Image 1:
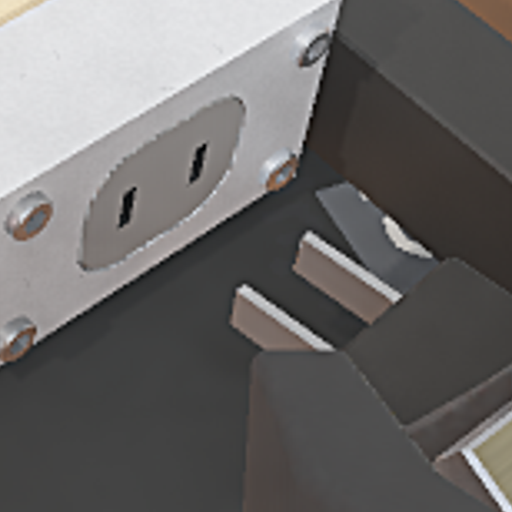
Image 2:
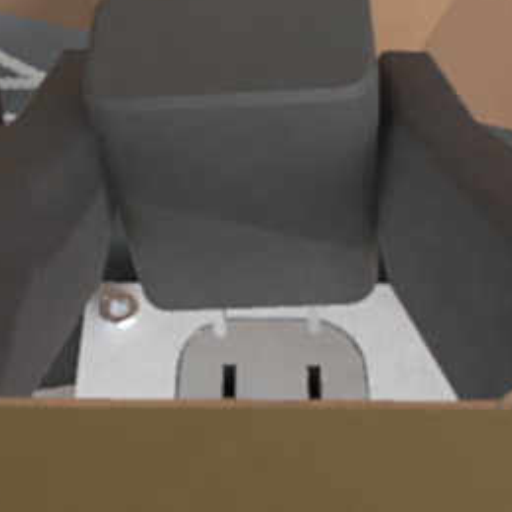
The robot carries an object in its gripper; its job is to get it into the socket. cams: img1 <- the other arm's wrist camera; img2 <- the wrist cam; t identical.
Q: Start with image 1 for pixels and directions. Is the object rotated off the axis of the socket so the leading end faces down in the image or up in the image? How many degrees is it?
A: Down, 5 degrees

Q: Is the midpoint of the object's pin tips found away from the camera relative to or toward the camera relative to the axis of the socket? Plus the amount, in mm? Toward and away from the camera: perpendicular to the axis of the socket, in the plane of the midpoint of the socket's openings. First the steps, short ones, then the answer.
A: Image 1: leading end at (268, 276), socket at (162, 185)
Image 2: leading end at (267, 314), socket at (271, 386)
Let g be the gap along the axis, d the offset away from image 1's camera, and s the offset downward in image 1
s ≈ -0.1 mm
In image 1 it looks 17.4 mm out along the axis: 0.91 g + 0.42 d = 17.4
In image 2 it looks -0.9 mm across the axis (right is positive): -0.63 d + 0.78 s = -0.9
Solving: g = 18.5 mm, d = 1.3 mm
=> Away, 1.3 mm

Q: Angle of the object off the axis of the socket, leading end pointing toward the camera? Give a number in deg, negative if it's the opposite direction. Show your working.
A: If it were straight, the object would be seen about 69° from end-on
It's seen about 70° from end-on
Its rear end leans 70 - 69 = 1° away from the camera, so its leading end points toward the camera
=> 1

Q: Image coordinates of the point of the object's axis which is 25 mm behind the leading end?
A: (431, 392)

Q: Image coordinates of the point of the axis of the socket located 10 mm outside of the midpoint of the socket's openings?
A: (217, 232)

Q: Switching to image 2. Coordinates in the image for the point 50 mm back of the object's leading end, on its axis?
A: (235, 82)

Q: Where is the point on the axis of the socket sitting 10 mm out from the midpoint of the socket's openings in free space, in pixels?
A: (273, 352)

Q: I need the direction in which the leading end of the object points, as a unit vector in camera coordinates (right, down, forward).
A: [0.09, 0.71, 0.70]

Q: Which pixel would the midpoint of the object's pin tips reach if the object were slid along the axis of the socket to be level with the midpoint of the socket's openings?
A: (265, 379)

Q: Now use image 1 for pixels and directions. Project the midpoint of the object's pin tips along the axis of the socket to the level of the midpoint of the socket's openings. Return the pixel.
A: (166, 188)

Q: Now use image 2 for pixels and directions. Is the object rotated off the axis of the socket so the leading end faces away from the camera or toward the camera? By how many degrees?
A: Away, 2 degrees

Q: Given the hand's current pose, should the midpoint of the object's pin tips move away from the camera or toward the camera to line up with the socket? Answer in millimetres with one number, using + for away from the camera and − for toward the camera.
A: -1.0
